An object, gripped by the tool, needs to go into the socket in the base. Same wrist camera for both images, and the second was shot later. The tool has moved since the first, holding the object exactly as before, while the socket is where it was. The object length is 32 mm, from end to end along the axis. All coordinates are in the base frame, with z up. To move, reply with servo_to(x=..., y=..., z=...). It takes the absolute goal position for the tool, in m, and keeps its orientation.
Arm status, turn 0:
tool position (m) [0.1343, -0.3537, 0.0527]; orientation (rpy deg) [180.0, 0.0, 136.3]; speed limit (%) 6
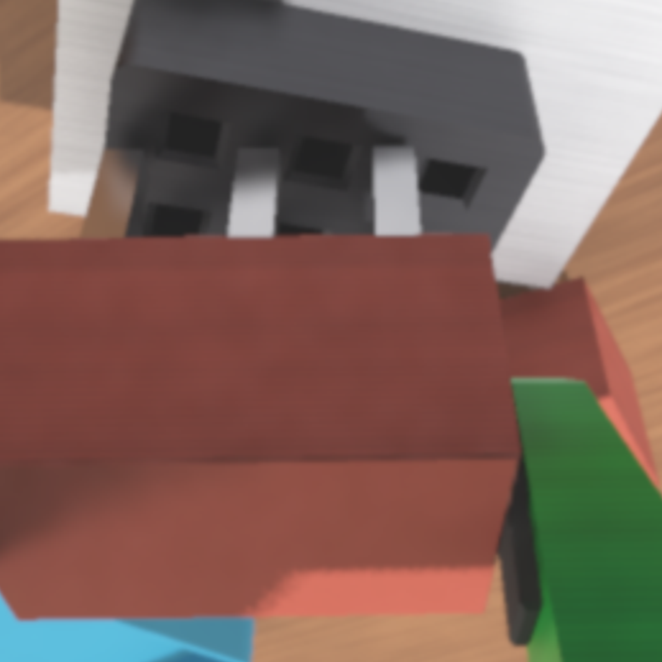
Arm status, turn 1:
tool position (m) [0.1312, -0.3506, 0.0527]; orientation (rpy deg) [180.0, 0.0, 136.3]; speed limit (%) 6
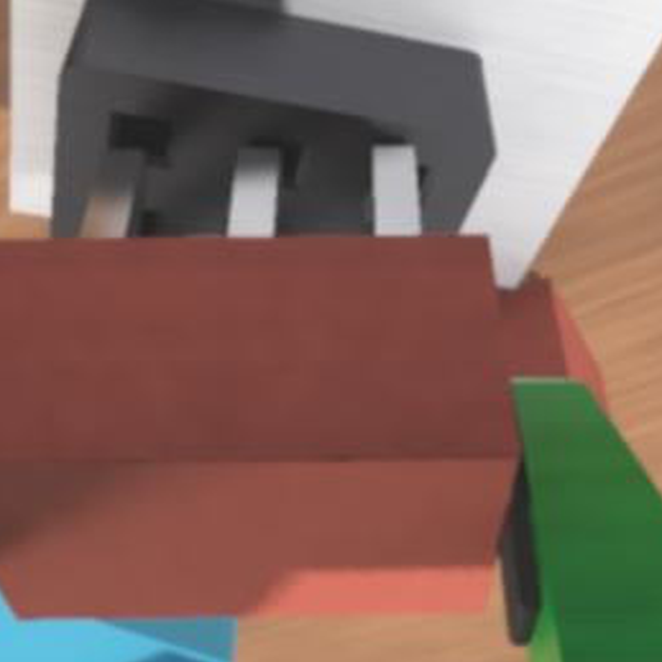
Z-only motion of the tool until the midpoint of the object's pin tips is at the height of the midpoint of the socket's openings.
servo_to(x=0.1312, y=-0.3506, z=0.0515)
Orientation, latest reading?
[180.0, 0.0, 136.3]
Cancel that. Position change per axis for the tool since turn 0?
[-0.0031, 0.0031, 0.0000]
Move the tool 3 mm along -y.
servo_to(x=0.1312, y=-0.3536, z=0.0527)
